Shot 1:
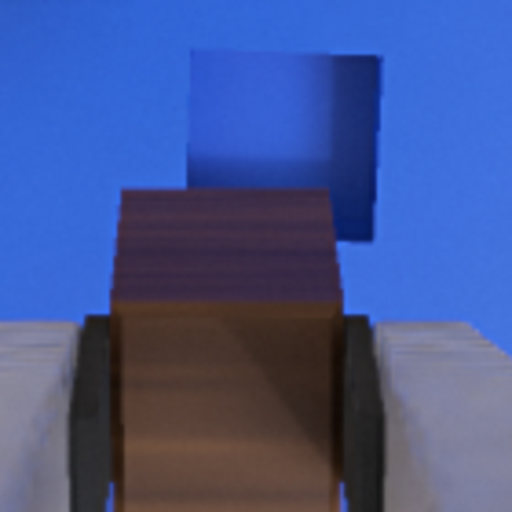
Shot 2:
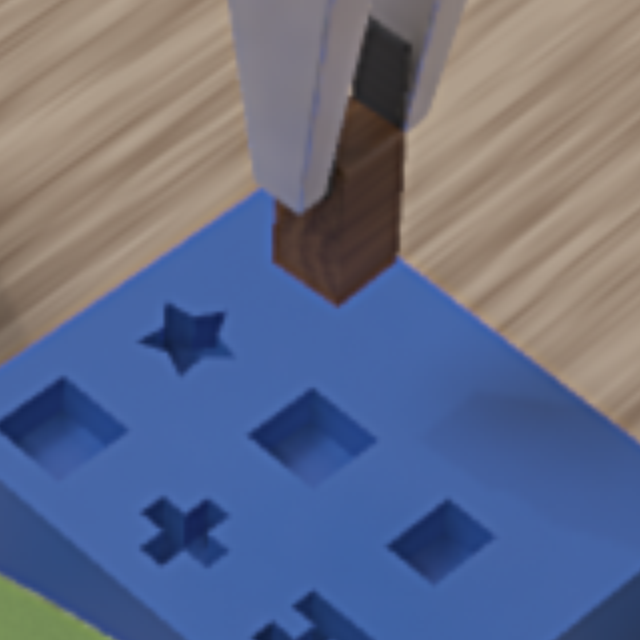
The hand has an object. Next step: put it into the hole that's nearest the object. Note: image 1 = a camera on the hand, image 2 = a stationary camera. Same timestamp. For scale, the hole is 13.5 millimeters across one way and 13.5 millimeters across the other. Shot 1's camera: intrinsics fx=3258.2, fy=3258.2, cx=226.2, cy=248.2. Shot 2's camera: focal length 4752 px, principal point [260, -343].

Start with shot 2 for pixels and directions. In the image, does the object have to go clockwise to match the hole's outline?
Yes.

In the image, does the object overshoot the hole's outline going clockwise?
No.

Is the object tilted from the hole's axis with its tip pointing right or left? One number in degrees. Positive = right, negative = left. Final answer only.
+1

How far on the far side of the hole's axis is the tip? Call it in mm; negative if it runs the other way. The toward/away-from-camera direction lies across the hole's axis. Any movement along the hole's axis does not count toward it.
+4.5

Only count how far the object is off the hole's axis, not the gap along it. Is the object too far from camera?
Yes

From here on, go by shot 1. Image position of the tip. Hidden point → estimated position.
[224, 284]

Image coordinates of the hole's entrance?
[282, 146]

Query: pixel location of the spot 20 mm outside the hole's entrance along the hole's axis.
[288, 208]

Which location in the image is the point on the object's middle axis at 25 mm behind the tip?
[226, 408]

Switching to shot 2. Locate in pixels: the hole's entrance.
[312, 437]

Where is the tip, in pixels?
[334, 265]

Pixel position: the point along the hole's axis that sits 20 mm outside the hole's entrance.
[321, 344]

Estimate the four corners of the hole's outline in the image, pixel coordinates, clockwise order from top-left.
[245, 435], [312, 386], [379, 440], [312, 489]

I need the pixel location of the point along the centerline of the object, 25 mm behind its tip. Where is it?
[341, 138]

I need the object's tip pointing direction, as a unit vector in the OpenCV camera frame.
[-0.03, 0.77, 0.63]

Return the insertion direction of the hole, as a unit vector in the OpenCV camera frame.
[-0.05, 0.76, 0.64]

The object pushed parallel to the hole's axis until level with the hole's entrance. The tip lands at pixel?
[321, 414]

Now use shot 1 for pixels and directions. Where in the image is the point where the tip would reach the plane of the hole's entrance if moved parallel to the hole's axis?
[225, 176]

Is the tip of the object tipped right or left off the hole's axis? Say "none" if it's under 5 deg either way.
none
